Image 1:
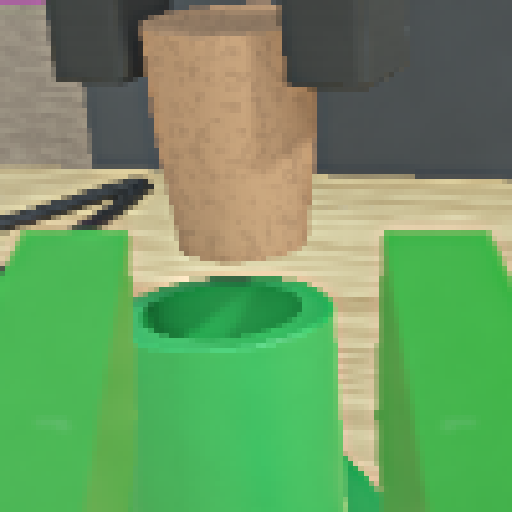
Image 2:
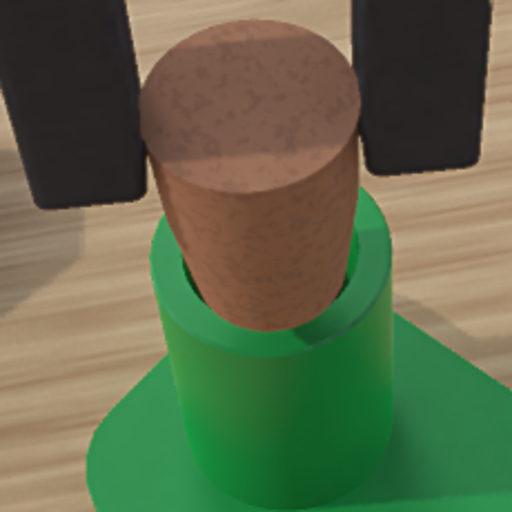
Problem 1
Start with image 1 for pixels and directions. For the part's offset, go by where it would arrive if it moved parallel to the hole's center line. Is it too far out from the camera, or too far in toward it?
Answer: Too far out from the camera, 5.8 mm.
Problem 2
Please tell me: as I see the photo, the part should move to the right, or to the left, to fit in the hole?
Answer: To the left
